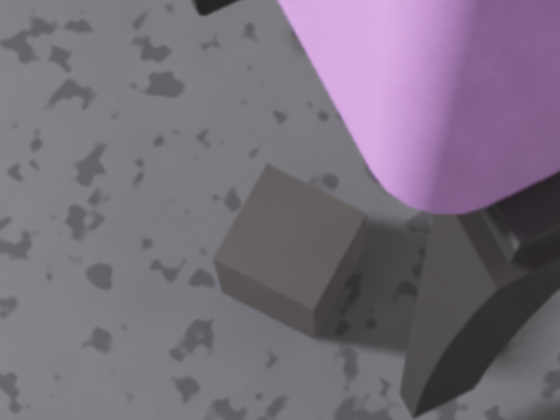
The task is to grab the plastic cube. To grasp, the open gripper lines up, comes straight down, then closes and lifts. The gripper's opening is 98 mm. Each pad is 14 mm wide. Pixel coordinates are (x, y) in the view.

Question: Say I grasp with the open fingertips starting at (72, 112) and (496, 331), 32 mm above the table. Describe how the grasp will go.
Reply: The fingers miss it, and close on air.
